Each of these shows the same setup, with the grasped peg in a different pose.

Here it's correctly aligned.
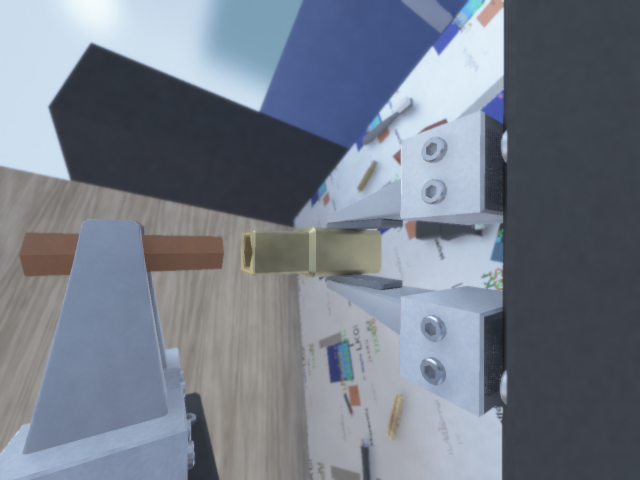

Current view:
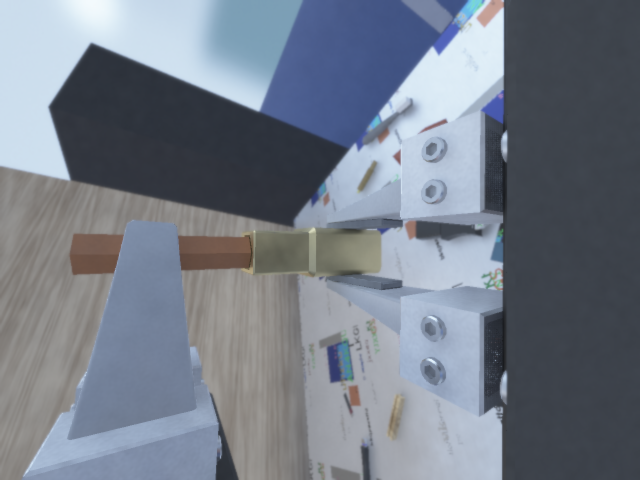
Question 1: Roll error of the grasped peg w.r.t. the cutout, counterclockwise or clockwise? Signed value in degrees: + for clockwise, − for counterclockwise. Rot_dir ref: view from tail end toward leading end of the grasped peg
0
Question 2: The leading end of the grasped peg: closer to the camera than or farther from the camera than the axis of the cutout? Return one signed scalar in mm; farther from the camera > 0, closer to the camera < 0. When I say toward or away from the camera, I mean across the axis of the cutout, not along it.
-0.1
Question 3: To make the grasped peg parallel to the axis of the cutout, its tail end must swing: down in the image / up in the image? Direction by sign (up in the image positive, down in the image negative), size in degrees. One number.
0

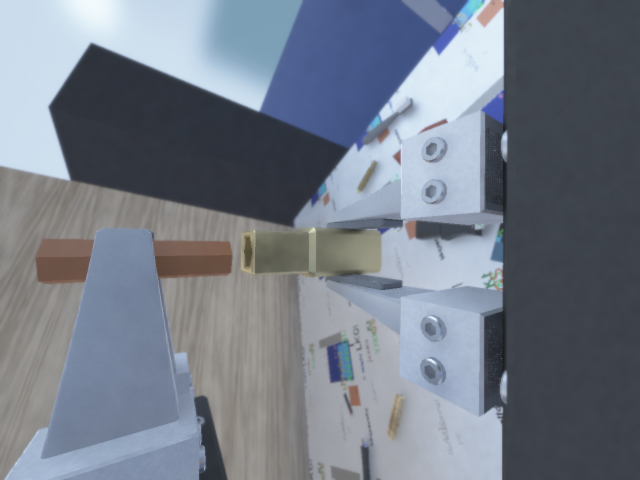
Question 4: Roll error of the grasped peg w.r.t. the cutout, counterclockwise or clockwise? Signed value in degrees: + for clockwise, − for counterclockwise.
-14
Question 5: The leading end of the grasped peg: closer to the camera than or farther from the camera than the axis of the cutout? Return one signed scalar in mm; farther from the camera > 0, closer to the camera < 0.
0.1
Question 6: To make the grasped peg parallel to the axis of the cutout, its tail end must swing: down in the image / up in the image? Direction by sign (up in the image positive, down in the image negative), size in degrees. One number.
0

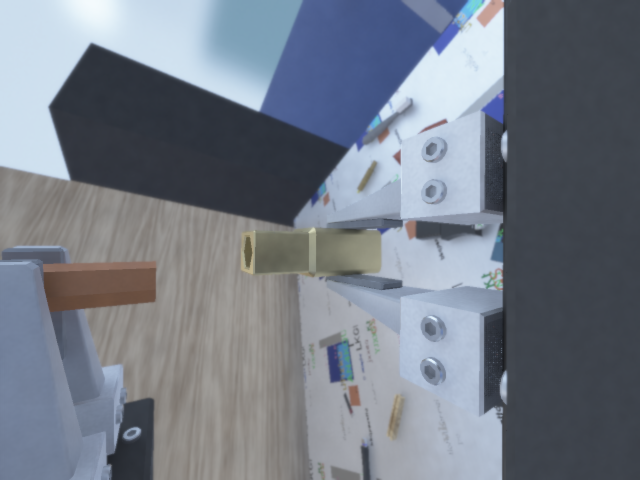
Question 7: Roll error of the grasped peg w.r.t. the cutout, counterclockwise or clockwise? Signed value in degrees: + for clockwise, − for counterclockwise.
15
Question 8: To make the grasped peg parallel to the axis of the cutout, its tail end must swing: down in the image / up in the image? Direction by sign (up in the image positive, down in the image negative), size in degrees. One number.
0

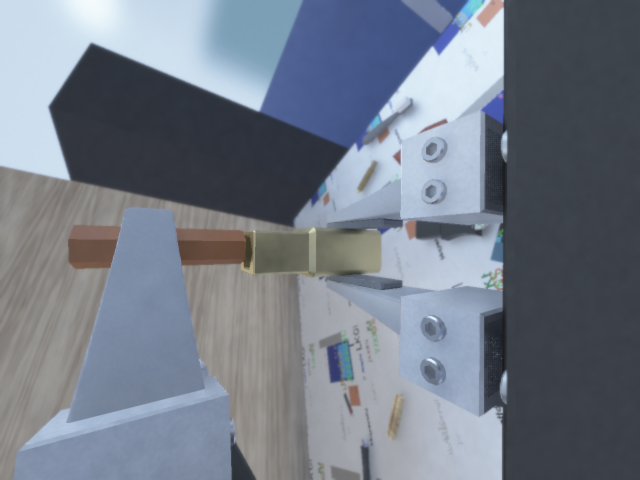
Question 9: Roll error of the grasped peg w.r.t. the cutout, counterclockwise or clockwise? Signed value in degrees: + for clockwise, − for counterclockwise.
-21
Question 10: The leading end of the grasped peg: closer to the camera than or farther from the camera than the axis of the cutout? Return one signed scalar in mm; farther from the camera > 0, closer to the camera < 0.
2.0
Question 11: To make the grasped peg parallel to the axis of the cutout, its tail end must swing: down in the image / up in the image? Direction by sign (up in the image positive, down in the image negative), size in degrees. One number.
0

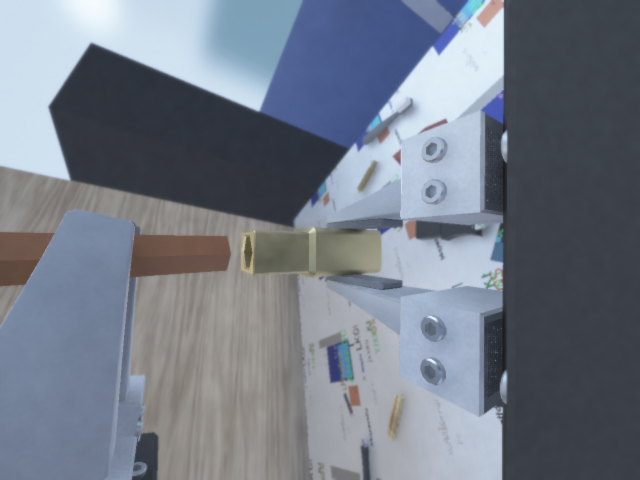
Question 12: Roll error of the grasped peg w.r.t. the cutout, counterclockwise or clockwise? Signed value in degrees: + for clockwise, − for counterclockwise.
2
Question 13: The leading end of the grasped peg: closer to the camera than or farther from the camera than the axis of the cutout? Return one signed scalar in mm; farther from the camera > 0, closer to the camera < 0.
-5.2
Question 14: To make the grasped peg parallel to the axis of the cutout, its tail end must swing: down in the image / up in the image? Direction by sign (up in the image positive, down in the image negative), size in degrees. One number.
1
